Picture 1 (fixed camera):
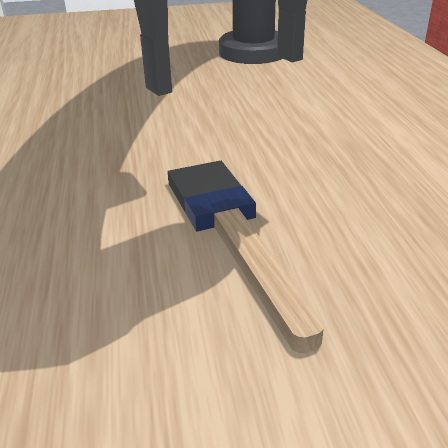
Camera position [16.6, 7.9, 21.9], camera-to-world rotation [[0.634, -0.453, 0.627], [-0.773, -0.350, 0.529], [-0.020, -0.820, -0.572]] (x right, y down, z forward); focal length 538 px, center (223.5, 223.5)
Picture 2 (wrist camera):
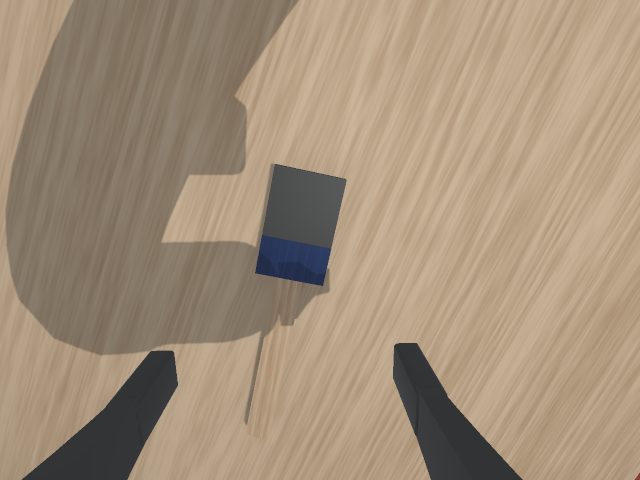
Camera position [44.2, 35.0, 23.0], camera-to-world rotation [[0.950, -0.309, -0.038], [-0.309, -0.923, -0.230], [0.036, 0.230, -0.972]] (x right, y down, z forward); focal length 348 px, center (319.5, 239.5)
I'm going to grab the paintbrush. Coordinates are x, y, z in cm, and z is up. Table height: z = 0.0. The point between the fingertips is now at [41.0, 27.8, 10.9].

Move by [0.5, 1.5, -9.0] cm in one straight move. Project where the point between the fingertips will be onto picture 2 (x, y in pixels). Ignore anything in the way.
[293, 259]

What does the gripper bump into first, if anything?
Nothing
